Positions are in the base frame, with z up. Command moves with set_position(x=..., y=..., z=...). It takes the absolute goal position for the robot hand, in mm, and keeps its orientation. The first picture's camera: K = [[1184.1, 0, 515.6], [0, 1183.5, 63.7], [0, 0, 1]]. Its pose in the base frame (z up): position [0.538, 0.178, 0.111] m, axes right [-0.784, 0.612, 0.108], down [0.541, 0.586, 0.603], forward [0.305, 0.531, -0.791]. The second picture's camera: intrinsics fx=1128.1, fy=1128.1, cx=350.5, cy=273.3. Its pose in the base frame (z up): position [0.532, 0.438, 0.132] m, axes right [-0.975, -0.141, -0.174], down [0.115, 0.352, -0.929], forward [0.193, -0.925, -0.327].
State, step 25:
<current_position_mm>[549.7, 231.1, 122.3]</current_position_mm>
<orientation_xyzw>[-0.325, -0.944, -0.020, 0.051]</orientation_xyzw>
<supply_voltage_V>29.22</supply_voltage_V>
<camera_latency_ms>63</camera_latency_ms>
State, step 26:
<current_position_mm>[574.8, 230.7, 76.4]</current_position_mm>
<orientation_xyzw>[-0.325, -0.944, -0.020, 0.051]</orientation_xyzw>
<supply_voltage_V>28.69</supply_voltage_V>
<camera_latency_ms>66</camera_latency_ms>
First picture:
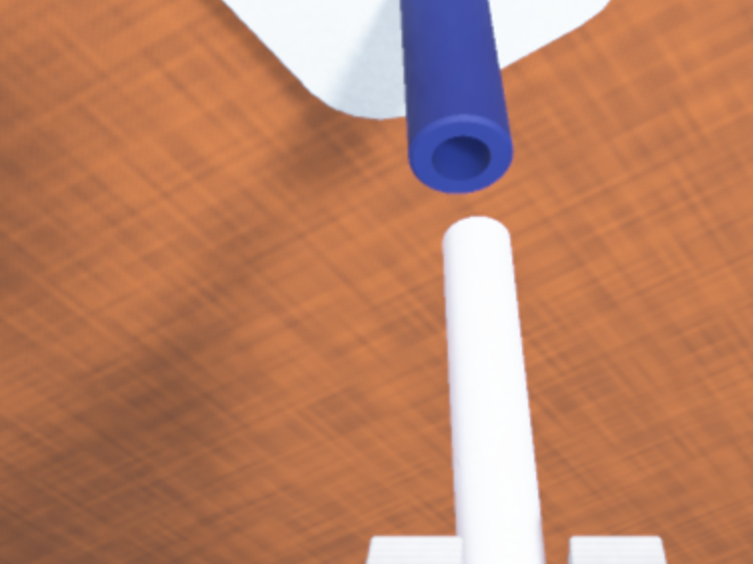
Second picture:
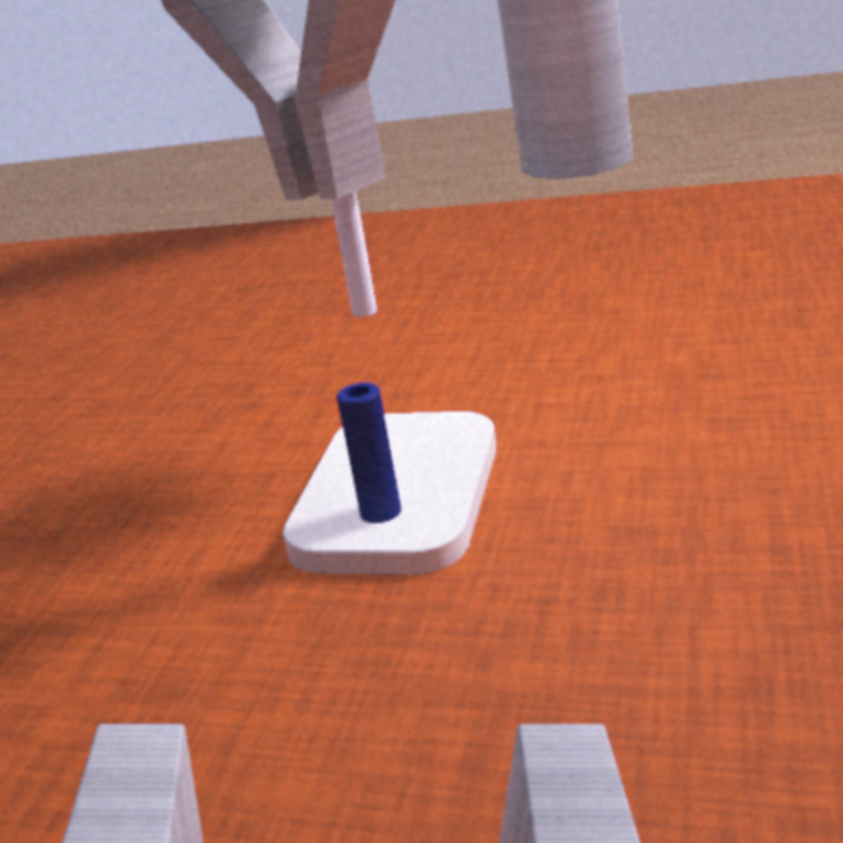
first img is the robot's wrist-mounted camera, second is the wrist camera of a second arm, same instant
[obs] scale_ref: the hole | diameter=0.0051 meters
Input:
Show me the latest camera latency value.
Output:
66 ms
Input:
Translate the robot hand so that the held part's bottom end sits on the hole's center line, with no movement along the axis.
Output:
set_position(x=578.3, y=235.0, z=76.4)
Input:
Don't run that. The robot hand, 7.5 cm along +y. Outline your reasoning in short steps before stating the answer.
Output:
Now at [574.8, 230.7, 76.4]
Move by [0.0, 75.0, 0.0]
x: 574.8 + 0.0 = 574.8
y: 230.7 + 75.0 = 305.7
z: 76.4 + 0.0 = 76.4
So: set_position(x=574.8, y=305.7, z=76.4)
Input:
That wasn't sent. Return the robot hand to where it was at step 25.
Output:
set_position(x=549.7, y=231.1, z=122.3)
